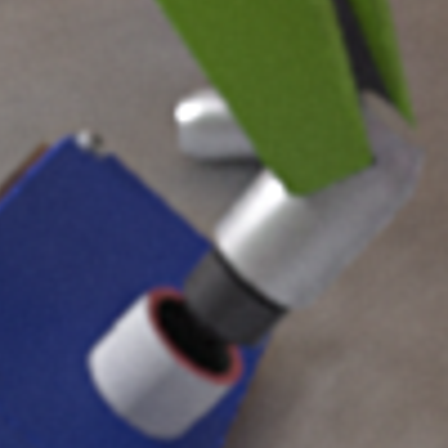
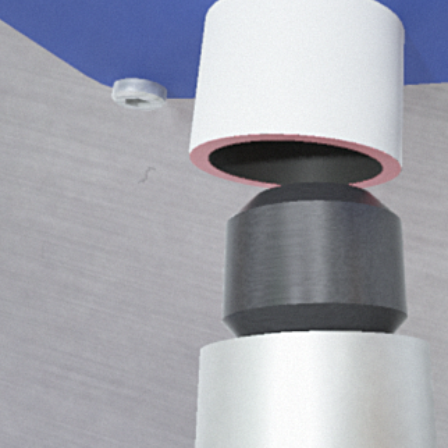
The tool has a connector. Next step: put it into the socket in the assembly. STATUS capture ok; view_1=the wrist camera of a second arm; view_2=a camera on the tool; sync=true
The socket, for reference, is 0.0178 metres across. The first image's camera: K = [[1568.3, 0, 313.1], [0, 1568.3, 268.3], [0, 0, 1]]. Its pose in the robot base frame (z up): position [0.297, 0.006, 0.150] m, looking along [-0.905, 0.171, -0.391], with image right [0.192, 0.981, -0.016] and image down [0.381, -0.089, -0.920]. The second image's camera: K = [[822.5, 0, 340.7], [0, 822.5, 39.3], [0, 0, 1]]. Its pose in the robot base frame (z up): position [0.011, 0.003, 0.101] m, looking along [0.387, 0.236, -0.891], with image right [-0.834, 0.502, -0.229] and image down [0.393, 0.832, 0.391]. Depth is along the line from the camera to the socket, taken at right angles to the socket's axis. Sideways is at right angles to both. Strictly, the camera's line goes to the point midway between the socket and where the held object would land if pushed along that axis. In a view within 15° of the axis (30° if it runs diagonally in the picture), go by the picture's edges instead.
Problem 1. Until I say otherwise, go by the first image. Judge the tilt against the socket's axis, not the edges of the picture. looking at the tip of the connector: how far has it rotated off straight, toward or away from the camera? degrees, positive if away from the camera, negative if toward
-5°
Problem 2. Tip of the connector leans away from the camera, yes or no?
No
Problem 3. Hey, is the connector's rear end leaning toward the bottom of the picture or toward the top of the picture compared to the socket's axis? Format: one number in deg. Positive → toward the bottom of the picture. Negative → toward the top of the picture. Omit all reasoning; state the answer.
-3
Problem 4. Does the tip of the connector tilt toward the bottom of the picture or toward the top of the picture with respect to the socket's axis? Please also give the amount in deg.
down, 3°
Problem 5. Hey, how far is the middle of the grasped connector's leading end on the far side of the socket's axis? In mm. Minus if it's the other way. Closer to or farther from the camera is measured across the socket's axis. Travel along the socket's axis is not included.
+2.0
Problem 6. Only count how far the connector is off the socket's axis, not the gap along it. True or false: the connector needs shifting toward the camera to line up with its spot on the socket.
True
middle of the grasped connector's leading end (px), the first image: [213, 322]
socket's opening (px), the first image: [194, 336]
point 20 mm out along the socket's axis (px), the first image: [269, 262]
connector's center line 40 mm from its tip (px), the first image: [363, 155]
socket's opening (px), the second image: [295, 165]
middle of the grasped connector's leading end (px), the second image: [313, 201]
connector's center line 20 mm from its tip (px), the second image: [316, 421]
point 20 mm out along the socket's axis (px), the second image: [280, 378]
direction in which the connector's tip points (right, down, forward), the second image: [-0.03, -0.88, 0.47]
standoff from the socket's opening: 3.5 mm
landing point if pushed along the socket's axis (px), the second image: [315, 166]
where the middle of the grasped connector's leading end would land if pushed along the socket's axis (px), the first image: [200, 334]
